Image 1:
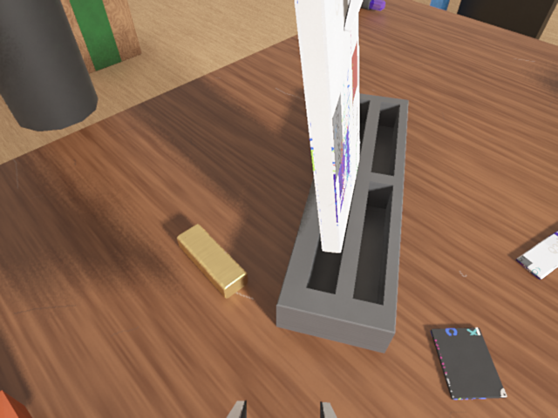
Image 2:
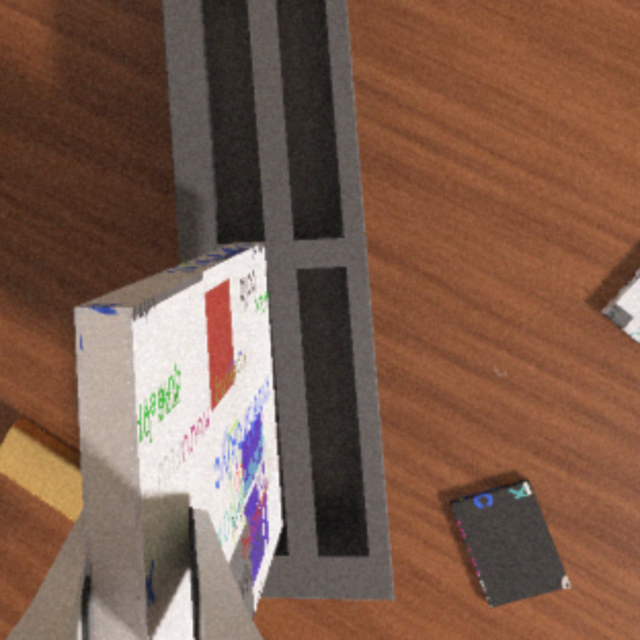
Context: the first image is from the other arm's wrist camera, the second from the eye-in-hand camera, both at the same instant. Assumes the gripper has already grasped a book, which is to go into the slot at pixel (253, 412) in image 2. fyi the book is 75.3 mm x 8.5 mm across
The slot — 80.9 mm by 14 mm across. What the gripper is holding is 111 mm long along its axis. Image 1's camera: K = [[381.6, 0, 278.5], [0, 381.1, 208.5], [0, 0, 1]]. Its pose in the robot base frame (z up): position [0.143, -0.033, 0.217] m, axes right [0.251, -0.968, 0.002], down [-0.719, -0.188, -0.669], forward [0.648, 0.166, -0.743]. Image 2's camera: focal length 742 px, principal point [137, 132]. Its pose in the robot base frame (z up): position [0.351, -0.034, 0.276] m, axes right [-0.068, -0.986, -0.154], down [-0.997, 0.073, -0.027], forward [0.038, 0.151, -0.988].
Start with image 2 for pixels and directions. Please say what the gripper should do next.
Tilt the book's tail end 10 degrees right and 2 degrees farther from the camera, pivoting on its leading end. Move the book 12 mm farther from the camera. Then slide it straight in.

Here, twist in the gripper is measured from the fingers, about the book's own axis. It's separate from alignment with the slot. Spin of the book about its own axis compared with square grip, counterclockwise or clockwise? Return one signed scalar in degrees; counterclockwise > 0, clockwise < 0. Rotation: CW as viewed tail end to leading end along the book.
3

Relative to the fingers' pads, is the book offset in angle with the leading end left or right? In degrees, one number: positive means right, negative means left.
17

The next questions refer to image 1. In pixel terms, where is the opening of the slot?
[334, 226]

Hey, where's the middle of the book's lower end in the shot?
[343, 198]

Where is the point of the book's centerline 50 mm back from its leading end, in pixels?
[339, 115]

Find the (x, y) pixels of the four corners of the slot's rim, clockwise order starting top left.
[333, 174], [356, 178], [335, 294], [305, 287]

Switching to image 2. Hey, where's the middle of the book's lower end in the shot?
[257, 381]

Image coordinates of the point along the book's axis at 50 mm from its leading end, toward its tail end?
[217, 442]

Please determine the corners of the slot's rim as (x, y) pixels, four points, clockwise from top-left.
[218, 272], [267, 270], [289, 556], [239, 555]

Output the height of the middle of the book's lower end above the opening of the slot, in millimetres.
10 mm

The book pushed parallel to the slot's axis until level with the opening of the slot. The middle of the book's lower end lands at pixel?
[257, 370]

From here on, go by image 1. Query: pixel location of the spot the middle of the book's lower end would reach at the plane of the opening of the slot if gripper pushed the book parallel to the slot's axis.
[340, 211]
